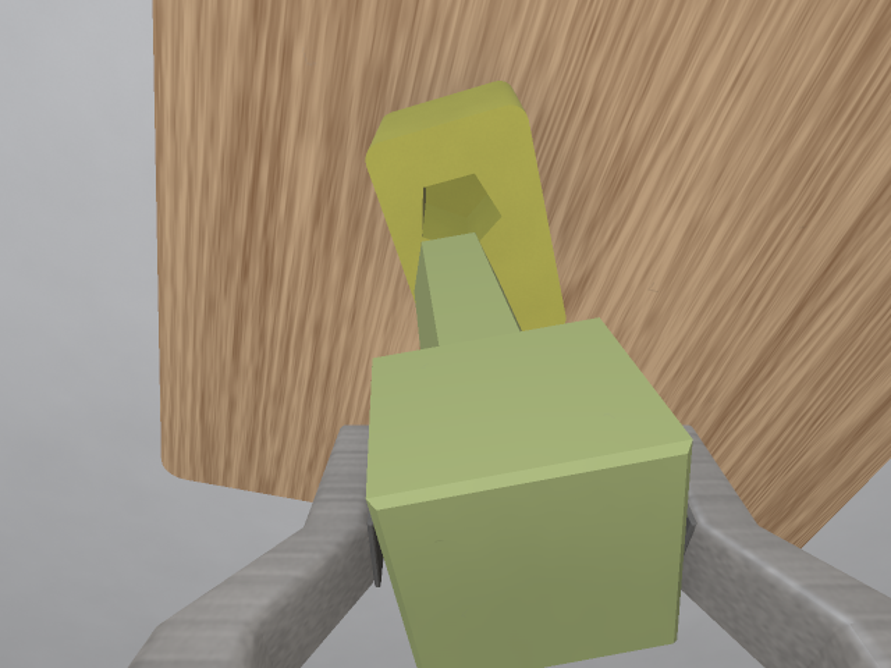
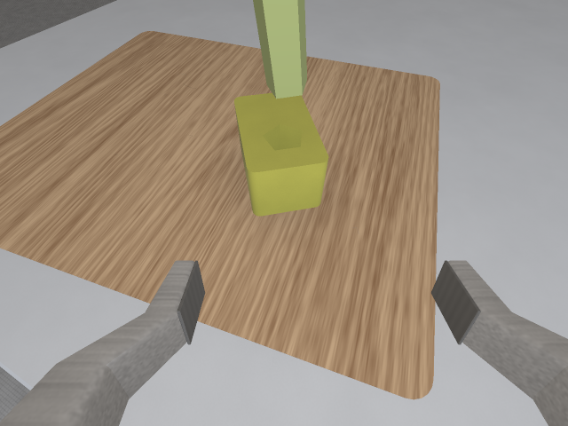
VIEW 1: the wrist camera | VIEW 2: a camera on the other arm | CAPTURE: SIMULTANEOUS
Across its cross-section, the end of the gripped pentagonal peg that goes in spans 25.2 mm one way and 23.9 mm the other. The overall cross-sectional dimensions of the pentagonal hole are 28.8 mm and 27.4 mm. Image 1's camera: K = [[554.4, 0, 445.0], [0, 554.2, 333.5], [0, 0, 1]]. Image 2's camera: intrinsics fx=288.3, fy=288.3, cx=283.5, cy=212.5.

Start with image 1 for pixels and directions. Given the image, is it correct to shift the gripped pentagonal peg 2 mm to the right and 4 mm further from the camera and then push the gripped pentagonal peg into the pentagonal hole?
Not yet. That move goes the wrong way. Tilt the gripped pentagonal peg's back end 6° to the left and 5° further from the camera, pivoting on its tip. Roll it 7° anticlockwise, as seen from its back end. Shift the gripped pentagonal peg 2 mm to the right and 4 mm nearer to the camera. Then slide it straight in.
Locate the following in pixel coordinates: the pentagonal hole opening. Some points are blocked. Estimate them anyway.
[458, 214]
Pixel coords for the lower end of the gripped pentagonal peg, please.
[453, 271]
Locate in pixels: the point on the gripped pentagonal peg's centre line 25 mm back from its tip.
[463, 307]
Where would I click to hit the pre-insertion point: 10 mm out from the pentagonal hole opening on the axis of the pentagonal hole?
[458, 225]
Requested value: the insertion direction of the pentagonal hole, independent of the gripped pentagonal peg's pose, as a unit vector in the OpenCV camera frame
[0.01, -0.55, 0.84]
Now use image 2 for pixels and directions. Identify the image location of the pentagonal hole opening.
[283, 137]
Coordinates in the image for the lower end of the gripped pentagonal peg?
[287, 86]
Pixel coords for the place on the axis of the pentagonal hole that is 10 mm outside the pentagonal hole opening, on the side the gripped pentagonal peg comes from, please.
[284, 125]
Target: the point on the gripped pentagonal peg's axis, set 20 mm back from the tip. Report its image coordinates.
[284, 53]
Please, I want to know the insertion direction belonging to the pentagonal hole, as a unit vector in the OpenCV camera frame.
[-0.01, 0.60, 0.80]
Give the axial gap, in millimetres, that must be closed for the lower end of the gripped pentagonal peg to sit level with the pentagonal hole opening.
35 mm
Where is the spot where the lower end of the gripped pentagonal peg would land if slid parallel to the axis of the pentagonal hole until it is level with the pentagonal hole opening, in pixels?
[286, 133]
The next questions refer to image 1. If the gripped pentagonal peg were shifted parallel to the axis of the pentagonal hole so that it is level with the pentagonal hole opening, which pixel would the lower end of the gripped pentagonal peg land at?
[453, 225]
